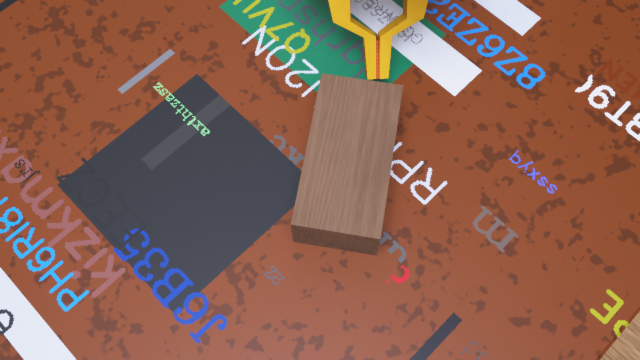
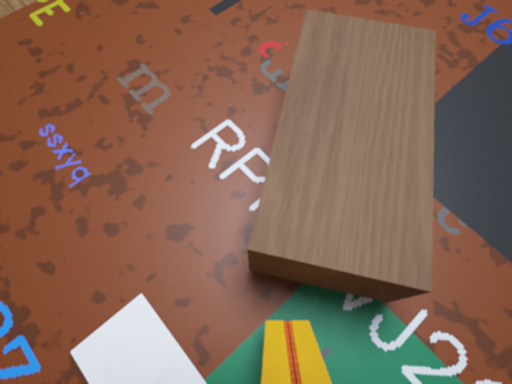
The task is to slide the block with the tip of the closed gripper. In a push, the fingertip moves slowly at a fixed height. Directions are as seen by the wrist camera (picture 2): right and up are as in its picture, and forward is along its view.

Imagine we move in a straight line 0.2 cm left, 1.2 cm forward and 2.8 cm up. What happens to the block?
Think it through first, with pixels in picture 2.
The push goes from [286, 337] to [277, 238].
In picture 2, it goes mostly up.
The center of mass is at [344, 146]. Projected to the push's height, it's at [339, 158].
The push's line passes left of the center of mass.
Pushing up, left of the center of mass, turns it clockwise.
Answer: It slides, and turns clockwise by about 5° (seen from above).
